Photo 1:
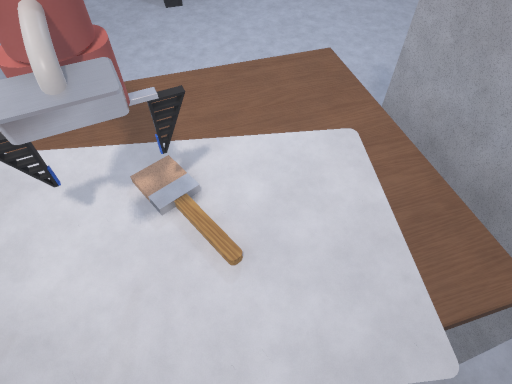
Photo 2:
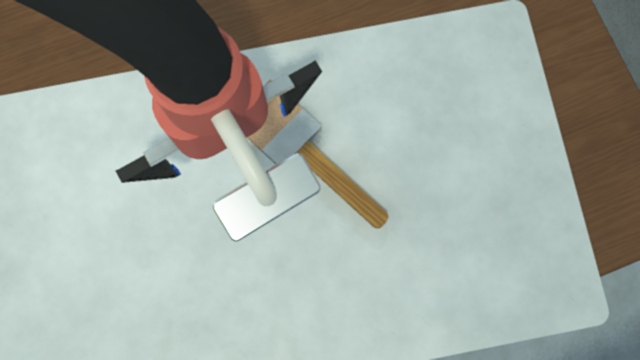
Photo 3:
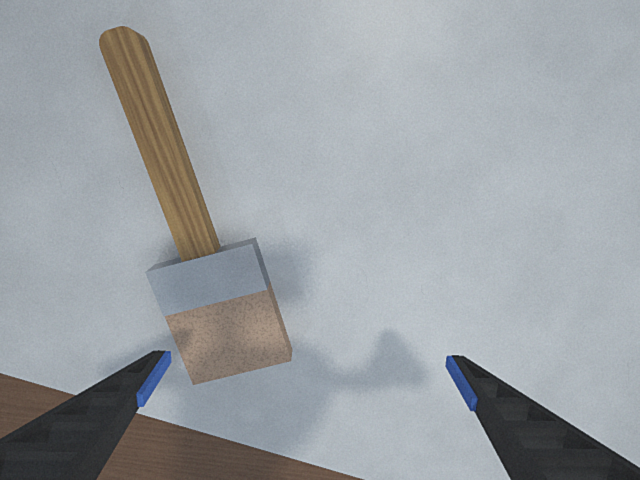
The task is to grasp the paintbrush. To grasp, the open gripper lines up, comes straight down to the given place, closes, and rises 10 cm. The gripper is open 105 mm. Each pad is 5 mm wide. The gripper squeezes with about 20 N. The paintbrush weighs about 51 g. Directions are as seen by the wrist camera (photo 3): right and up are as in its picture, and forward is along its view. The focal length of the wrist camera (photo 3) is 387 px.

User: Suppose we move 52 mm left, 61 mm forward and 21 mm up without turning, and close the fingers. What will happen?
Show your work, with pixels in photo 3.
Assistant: Open fingertips: (119, 283) and (314, 287)
Their height above the table: 7 mm
Way in: clear.
The fingers overlap it by 6 mm from their tips.
Width at the pads: 61 mm
Once gripped, the pads press on it about 15° from head-on.
Weight: about 51 g
Center of mass: (203, 259), 18 mm horizontally from the middle of where it's gripped
The pads can hold that.
Answer: It's held firmly, and lifts cleanly.

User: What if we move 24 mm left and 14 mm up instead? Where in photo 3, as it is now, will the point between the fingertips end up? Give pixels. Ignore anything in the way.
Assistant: (246, 321)

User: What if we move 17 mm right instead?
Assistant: (352, 358)
